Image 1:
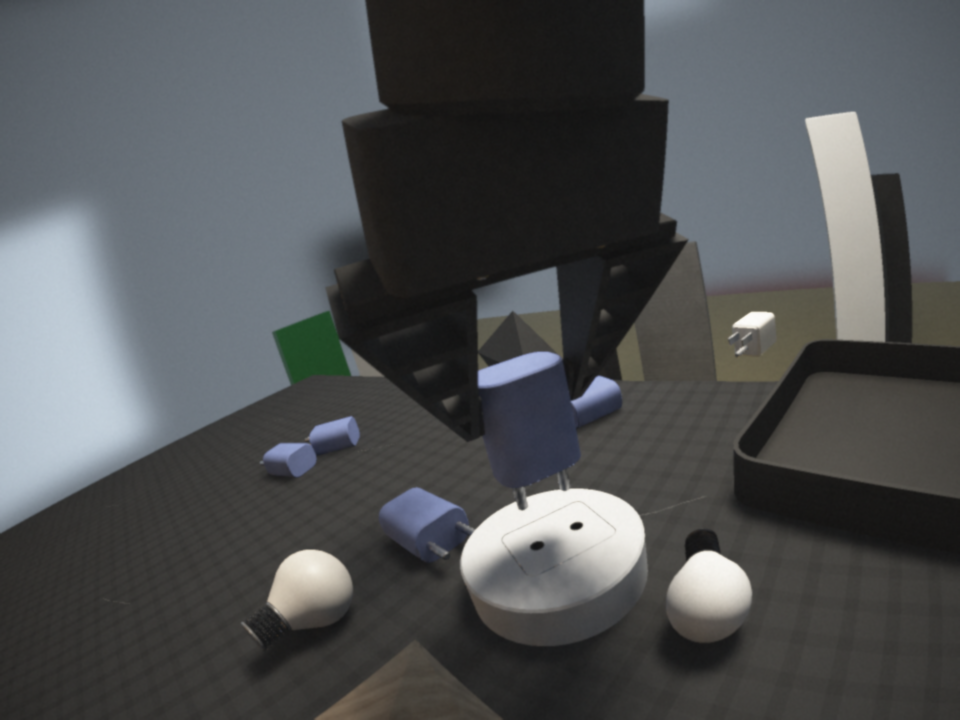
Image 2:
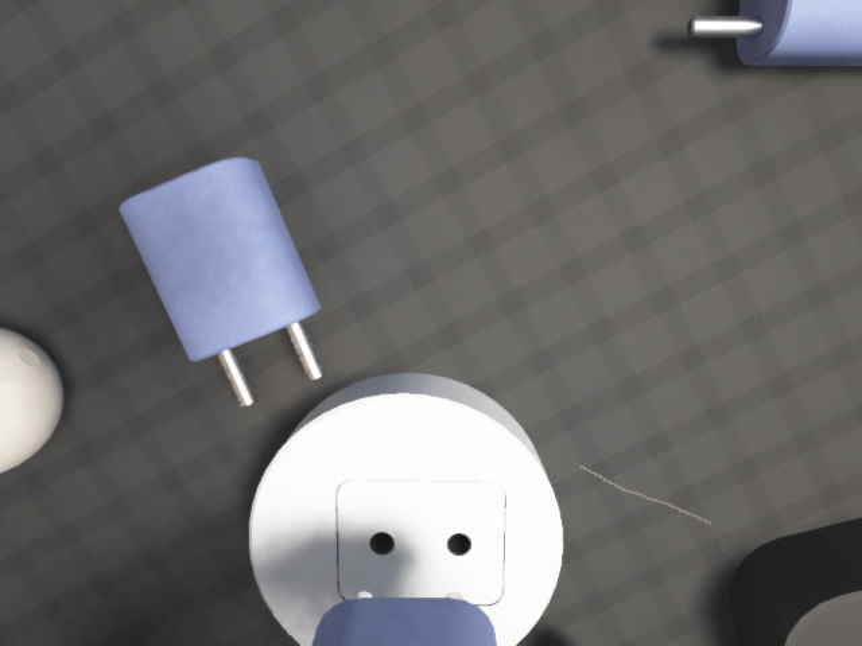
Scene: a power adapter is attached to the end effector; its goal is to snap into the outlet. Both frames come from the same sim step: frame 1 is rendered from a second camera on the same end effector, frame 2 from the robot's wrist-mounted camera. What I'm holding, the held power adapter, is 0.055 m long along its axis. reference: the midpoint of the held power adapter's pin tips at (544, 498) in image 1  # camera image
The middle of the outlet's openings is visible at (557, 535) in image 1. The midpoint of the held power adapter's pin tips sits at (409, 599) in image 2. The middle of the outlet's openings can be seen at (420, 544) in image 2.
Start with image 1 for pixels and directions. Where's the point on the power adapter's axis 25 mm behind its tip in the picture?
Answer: (532, 443)

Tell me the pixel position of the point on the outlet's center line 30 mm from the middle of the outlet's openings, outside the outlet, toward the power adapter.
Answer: (542, 477)

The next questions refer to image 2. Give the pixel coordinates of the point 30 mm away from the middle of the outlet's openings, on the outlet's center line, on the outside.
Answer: (414, 624)

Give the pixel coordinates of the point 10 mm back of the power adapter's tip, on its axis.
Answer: (407, 631)

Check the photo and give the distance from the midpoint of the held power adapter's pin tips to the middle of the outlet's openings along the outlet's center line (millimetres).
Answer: 21.0

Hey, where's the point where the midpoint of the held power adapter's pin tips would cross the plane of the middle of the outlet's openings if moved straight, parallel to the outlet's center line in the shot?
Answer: (414, 546)

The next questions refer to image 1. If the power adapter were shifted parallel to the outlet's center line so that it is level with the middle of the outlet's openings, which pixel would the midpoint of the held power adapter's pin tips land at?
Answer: (554, 538)

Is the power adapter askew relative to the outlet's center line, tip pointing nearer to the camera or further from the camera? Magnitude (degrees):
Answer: 0°

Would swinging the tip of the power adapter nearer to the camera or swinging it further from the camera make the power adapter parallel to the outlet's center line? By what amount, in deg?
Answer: 0°

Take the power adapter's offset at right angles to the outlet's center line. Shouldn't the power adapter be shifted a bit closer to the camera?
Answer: No

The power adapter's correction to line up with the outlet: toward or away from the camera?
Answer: Away

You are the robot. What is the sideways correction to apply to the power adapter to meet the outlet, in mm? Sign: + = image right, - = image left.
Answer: +1.1 mm

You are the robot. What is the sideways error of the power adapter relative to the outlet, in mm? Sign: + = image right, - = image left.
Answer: -1.1 mm

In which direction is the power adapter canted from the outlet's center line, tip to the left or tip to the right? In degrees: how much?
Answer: 1° left

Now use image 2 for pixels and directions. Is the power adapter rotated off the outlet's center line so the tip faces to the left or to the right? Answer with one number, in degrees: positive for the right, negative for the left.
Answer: -1
